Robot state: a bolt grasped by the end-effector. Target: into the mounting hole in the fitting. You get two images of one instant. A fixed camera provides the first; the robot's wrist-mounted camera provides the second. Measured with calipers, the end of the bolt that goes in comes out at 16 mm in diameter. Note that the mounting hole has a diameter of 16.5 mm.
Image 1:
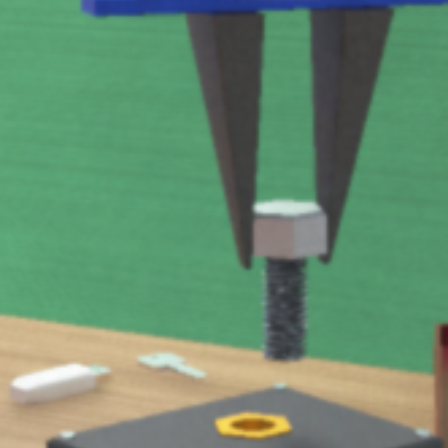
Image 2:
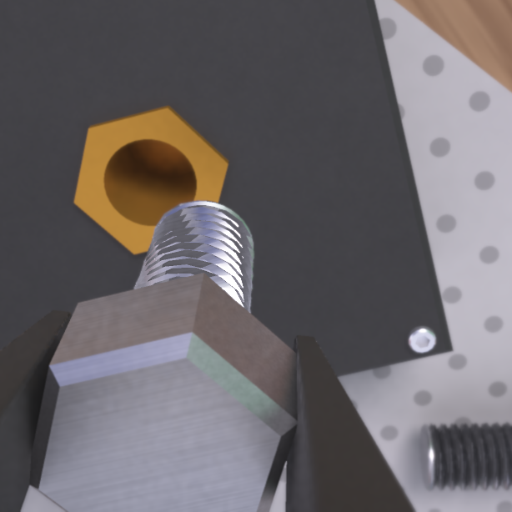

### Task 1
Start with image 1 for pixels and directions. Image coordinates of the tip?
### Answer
(284, 356)
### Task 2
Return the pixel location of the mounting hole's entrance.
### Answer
(252, 424)
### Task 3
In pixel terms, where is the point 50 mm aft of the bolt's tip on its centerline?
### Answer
(286, 210)
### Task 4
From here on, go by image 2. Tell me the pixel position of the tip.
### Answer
(203, 245)
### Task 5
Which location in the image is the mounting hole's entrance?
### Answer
(150, 183)
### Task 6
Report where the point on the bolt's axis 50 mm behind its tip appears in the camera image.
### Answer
(159, 456)
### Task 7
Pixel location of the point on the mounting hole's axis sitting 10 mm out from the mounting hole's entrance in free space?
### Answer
(141, 204)
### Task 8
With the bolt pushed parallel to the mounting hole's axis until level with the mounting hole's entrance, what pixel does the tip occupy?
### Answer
(215, 190)
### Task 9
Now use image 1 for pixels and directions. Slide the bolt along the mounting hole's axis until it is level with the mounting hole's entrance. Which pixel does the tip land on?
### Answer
(284, 421)
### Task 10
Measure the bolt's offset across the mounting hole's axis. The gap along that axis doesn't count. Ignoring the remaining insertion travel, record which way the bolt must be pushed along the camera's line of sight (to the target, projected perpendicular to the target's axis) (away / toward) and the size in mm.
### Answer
Toward, 3.7 mm
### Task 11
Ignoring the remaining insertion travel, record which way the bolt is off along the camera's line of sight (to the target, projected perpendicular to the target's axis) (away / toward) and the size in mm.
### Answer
Away, 3.7 mm
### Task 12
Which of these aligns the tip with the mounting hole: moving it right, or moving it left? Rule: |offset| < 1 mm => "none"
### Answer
left
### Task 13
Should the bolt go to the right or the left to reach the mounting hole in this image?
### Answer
The left
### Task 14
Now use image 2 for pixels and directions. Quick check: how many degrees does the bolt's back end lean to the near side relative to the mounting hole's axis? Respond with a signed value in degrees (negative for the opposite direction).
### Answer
0
